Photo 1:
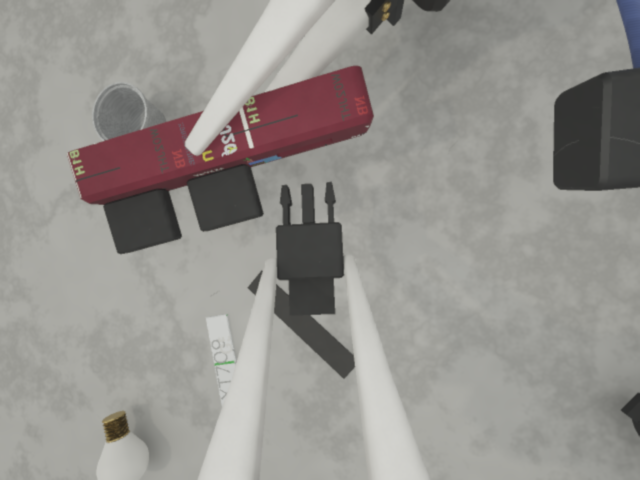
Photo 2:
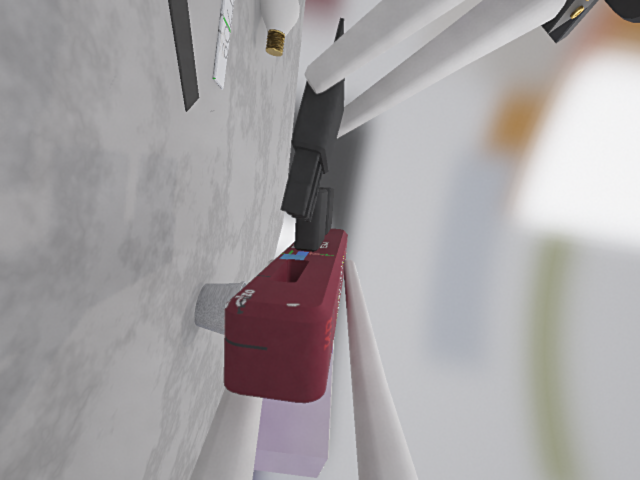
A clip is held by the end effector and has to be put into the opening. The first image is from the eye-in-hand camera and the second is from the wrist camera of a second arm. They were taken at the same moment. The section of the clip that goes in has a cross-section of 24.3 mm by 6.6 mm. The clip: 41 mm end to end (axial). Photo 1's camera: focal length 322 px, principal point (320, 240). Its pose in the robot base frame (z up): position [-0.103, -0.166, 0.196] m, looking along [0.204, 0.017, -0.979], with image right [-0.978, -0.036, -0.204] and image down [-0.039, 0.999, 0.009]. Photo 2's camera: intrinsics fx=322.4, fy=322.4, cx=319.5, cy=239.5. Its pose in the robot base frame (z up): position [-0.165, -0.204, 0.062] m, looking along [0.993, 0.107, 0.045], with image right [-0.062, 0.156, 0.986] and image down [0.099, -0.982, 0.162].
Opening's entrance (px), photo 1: (304, 148)
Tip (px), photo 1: (307, 185)
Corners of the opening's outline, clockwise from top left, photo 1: (275, 154), (332, 137), (332, 142), (278, 157)
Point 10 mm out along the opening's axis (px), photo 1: (310, 170)
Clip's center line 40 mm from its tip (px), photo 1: (311, 277)
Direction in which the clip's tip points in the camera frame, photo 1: [-0.04, -1.00, 0.09]
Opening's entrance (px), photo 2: (291, 269)
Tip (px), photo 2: (296, 216)
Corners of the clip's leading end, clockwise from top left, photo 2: (279, 209), (303, 215), (310, 222), (291, 217)
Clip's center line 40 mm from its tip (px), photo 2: (329, 90)
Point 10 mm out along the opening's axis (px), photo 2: (293, 237)
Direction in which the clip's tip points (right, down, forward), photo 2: [-0.25, 0.97, -0.01]
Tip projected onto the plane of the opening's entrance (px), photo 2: (294, 266)
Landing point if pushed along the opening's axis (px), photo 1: (297, 149)
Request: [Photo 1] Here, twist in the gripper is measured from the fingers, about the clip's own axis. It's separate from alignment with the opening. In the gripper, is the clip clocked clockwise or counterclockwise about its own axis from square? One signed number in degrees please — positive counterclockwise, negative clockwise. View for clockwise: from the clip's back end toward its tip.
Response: 6
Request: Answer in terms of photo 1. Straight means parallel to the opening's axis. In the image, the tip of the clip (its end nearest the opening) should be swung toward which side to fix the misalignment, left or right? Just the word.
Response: left
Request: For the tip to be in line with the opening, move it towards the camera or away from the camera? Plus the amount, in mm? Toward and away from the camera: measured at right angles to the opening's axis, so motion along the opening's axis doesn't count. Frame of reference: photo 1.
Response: Away, 0.1 mm
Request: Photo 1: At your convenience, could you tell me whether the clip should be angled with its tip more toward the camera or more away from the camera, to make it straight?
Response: Toward
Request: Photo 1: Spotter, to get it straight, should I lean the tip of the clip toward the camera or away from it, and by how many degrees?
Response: Toward the camera, 9°
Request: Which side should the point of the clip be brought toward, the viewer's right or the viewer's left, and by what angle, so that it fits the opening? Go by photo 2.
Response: The viewer's right, 11°
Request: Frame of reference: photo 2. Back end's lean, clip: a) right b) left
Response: a
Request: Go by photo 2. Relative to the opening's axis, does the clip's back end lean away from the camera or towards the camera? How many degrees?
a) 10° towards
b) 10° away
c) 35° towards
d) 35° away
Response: b
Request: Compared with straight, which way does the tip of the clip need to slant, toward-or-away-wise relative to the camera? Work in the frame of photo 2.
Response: Away from the camera
